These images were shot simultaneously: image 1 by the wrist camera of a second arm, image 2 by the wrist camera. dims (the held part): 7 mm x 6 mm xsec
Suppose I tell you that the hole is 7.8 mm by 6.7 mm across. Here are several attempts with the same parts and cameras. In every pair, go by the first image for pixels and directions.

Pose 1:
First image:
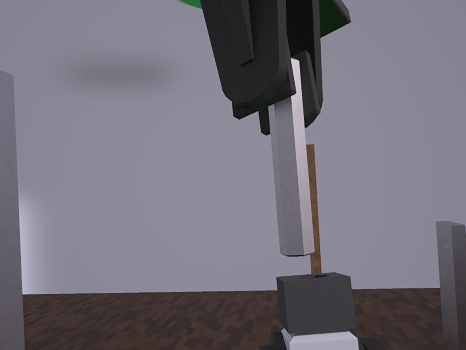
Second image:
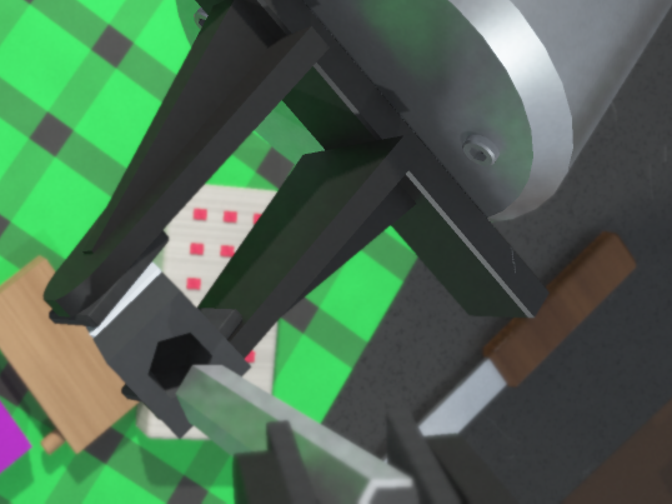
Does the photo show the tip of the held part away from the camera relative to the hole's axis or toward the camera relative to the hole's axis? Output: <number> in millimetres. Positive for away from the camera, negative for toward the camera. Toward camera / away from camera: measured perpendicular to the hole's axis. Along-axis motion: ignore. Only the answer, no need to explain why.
0
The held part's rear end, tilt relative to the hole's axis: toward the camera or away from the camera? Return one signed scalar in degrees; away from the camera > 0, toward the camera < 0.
-7
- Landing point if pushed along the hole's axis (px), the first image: [299, 277]

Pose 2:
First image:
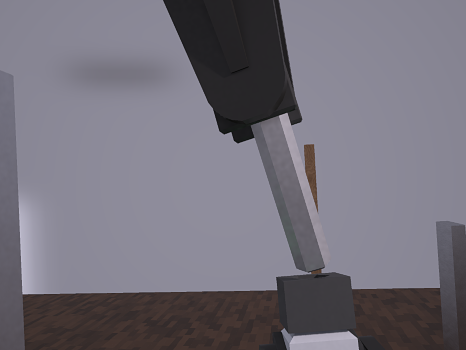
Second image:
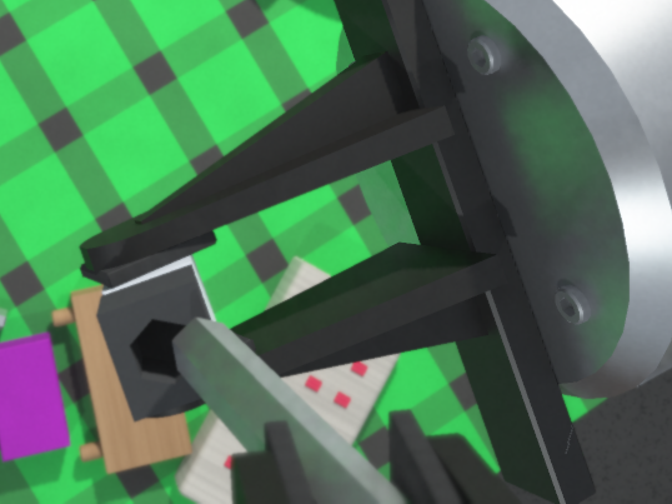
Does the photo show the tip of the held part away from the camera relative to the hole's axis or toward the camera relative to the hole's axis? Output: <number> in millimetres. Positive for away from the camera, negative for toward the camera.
-4
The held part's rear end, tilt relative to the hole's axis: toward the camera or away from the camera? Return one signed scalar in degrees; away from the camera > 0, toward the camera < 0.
-19
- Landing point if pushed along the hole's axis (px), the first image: [315, 278]

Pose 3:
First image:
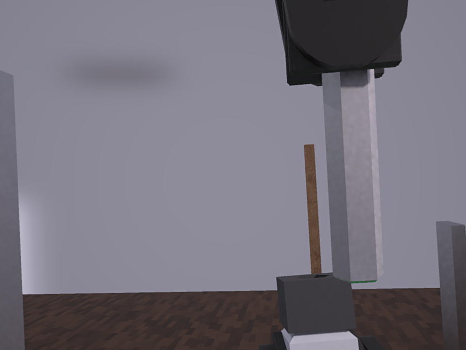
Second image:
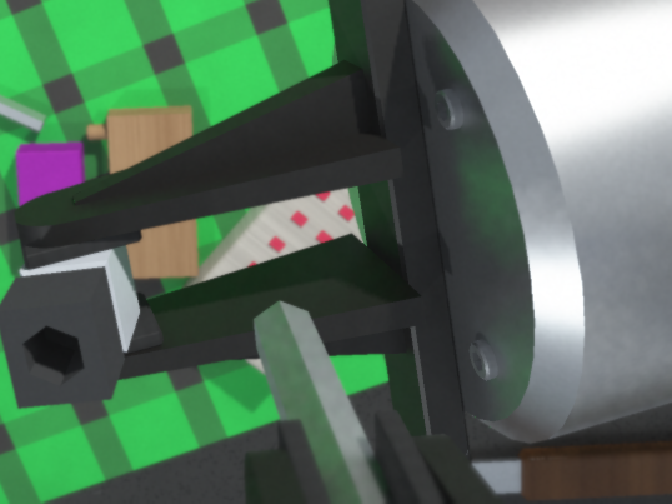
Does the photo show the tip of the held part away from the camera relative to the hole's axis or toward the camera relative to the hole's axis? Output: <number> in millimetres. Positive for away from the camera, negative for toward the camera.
-26
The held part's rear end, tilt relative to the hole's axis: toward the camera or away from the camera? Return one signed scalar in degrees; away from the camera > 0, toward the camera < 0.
-11
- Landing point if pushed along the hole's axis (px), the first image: [359, 291]

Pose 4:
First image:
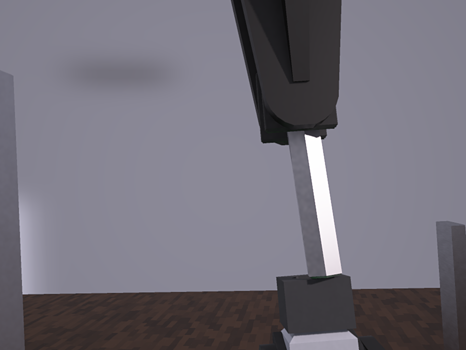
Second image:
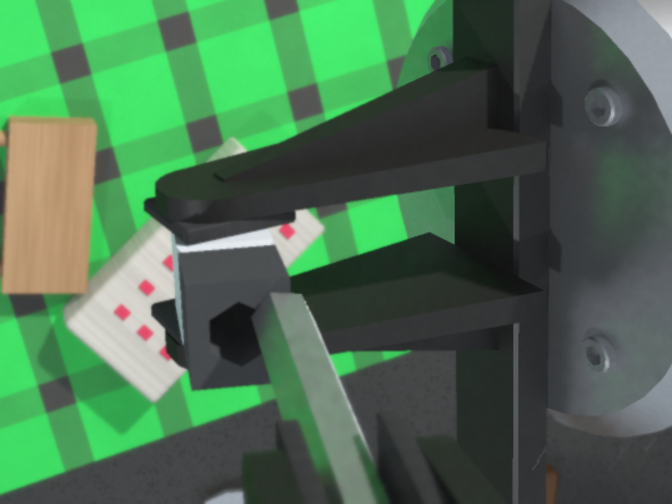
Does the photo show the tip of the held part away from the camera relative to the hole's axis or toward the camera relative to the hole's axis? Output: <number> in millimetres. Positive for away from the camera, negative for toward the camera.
-4
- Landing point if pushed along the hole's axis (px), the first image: [325, 277]

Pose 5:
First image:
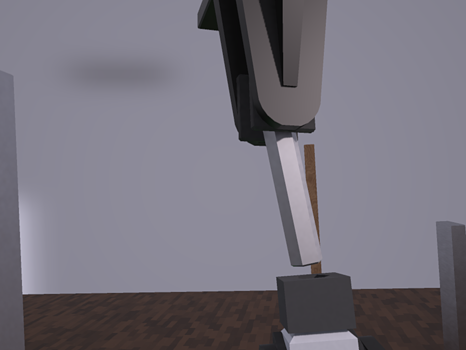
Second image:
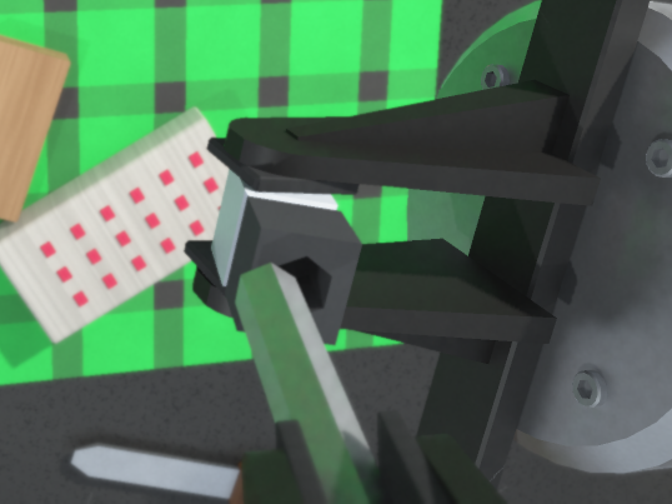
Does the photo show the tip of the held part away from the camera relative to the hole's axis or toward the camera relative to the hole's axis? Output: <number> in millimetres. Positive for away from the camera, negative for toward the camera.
5
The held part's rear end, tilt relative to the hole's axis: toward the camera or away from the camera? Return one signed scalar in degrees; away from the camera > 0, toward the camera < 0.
-6
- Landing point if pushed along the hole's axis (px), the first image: [308, 274]

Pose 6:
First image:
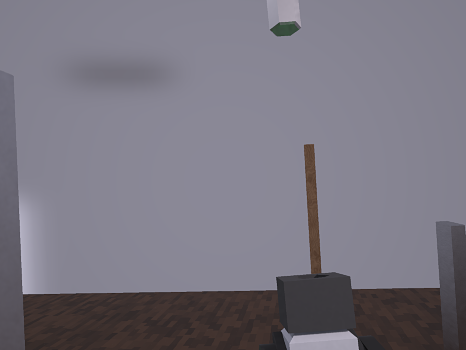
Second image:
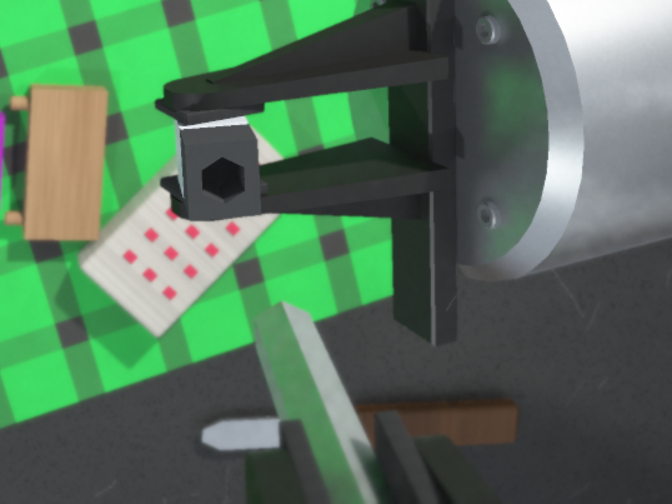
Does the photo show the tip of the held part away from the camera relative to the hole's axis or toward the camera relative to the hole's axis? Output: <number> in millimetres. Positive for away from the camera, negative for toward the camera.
0
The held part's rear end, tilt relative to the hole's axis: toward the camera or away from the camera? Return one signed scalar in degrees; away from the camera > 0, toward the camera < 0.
0
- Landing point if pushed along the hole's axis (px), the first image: [310, 276]
